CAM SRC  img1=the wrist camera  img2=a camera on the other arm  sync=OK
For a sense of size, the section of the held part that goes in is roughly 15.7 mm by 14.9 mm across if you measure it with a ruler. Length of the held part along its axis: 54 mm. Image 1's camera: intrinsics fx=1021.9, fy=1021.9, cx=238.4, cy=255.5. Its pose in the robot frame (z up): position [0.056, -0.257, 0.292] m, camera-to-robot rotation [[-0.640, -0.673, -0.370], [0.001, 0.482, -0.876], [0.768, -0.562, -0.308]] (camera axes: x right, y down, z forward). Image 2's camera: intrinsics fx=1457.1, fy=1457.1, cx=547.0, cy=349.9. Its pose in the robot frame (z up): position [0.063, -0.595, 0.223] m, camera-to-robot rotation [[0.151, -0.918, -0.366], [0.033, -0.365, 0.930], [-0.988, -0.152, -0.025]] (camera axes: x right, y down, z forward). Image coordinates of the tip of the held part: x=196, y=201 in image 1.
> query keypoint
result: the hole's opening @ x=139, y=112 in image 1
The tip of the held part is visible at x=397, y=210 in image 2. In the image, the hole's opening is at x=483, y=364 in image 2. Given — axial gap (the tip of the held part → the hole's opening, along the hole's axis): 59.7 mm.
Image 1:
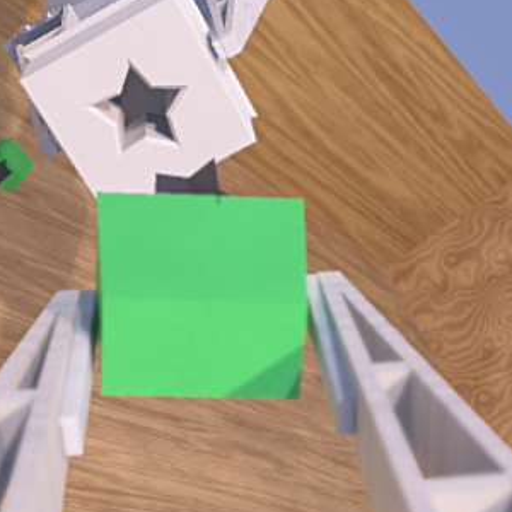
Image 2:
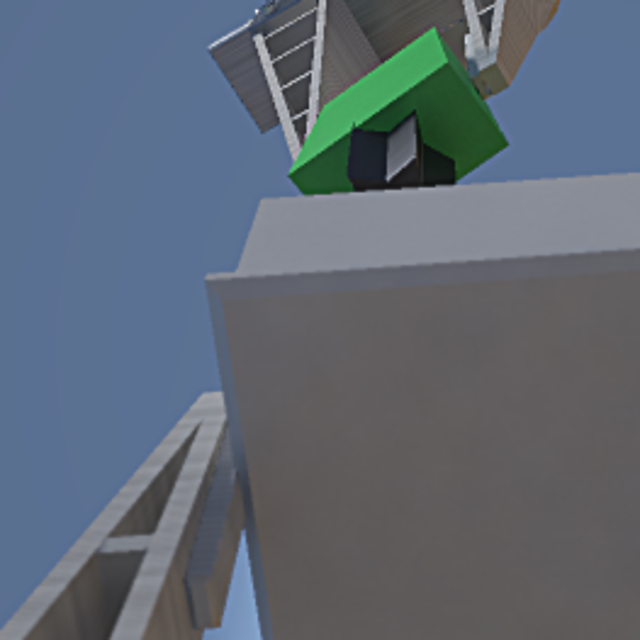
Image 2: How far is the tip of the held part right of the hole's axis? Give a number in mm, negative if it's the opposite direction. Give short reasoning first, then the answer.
Tip at x=397, y=210, hole at x=483, y=364
Gap along the axis ≈ 59.7 mm
Pushed straight in, it lands at x=383, y=407
Its miss has a component of 99.8 px left
Scale that way ≈ 10.39 px/mm
Offset = 99.8 / 10.39 = 9.6 mm
So: -9.6

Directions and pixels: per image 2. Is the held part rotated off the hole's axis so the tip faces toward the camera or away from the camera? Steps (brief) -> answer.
Tip at x=397, y=210
50 mm back along its center line: x=400, y=102
If it were straight, that would be at x=404, y=113
The difference has a component of 11.7 px toward the camera
At about 5.94 px/mm, that's 11.7 / 5.94 = 2.0 mm
Its rear end leans asin(2.0 / 50) = 2° that way, so its tip points away from the camera
So: away

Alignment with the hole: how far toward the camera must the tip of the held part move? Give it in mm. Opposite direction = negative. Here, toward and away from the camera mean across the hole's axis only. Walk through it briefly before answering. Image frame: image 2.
Image 2: tip at x=397, y=210, hole at x=483, y=364
Image 1: tip at x=196, y=201, hole at x=139, y=112
Let g be the gap along the axis, d the offset away from image 2's camera, and s the offset to the right in image 2
s ≈ -9.6 mm
In image 2 it looks 21.5 mm out along the axis: 0.42 g - 0.91 d - 0.07 s = 21.5
In image 1 it looks 13.3 mm out along the axis: 0.27 g + 0.74 d + 0.62 s = 13.3
Solving: g = 59.2 mm, d = 4.4 mm
So: 4.4
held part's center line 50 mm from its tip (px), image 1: x=202, y=335
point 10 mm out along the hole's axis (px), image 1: x=138, y=125
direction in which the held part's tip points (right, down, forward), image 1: [-0.05, -0.36, 0.93]
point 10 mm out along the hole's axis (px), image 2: x=480, y=324
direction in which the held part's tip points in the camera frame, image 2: [0.08, 0.44, -0.89]
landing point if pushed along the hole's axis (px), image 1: x=188, y=105

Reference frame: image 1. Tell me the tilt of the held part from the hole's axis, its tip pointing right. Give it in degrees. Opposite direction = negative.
1

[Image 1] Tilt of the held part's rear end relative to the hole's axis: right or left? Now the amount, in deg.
left, 1 degree
